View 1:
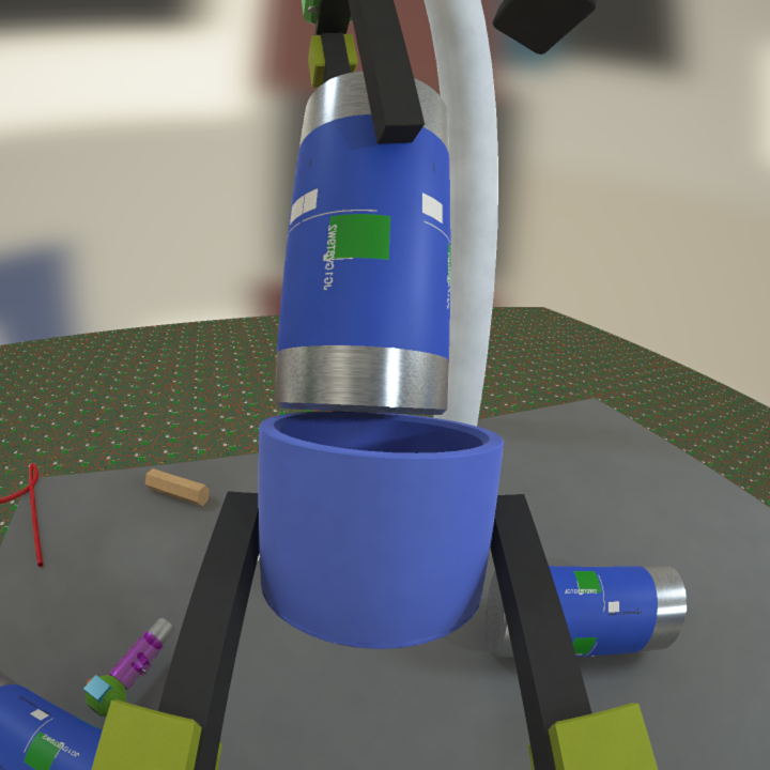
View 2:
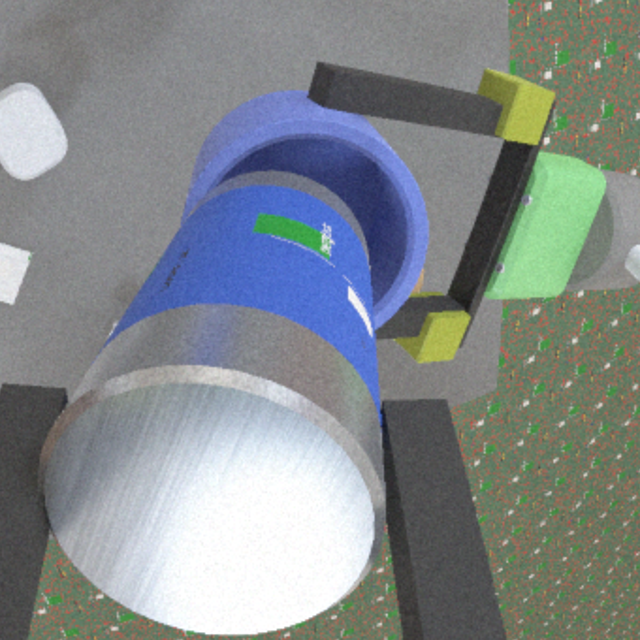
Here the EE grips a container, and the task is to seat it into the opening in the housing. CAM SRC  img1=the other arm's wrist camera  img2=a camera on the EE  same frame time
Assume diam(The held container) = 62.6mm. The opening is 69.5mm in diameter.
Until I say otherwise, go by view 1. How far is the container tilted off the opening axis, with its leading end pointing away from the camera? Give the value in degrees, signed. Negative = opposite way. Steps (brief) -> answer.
Leading end at (360, 411)
50 mm back along its center line: (366, 278)
If it were straight, that would be at (369, 274)
The difference has a component of 3.2 px away from the camera
At about 0.49 px/mm, that's 3.2 / 0.49 = 6.5 mm
Its tail end leans asin(6.5 / 50) = 7° that way, so its leading end points toward the camera
Final answer: -7

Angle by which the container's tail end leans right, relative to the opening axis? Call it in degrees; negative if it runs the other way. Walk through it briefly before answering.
Leading end at (360, 411)
50 mm back along its center line: (366, 278)
If it were straight, that would be at (369, 274)
The difference has a component of 2.9 px left
At about 2.7 px/mm, that's 2.9 / 2.7 = 1.1 mm
Its tail end leans asin(1.1 / 50) = 1° that way, so its leading end points right
Final answer: -1

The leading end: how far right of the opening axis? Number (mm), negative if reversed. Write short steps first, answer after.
Leading end at (360, 411), opening at (381, 428)
Gap along the axis ≈ 3.9 mm
Pushed straight in, it lands at (359, 422)
Its miss has a component of 22.1 px left
Scale that way ≈ 2.83 px/mm
Offset = 22.1 / 2.83 = 7.8 mm
Final answer: -7.8

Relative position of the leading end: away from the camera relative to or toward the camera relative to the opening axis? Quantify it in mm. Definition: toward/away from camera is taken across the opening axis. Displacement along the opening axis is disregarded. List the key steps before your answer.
View 1: leading end at (360, 411), opening at (381, 428)
View 2: leading end at (272, 262), opening at (305, 242)
Let g be the gap along the axis, d the offset away from view 1's camera, and s the offset to the right in view 1
s ≈ -7.8 mm
In view 1 it looks 5.4 mm out along the axis: 0.99 g + 0.17 d = 5.4
In view 2 it looks -12.0 mm across the axis (right is positive): -0.88 d + 0.47 s = -12.0
Solving: g = 3.8 mm, d = 9.5 mm
Final answer: 9.5 mm away
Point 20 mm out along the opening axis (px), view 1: (385, 369)
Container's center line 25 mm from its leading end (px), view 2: (264, 292)
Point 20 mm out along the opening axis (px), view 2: (311, 265)
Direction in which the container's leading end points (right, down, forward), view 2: [0.12, -0.29, 0.95]
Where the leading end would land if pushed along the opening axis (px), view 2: (271, 258)

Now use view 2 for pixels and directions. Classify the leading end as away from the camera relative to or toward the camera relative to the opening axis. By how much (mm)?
3.3 mm away

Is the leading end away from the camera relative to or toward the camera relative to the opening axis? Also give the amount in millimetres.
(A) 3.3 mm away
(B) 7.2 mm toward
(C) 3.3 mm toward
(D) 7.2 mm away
A
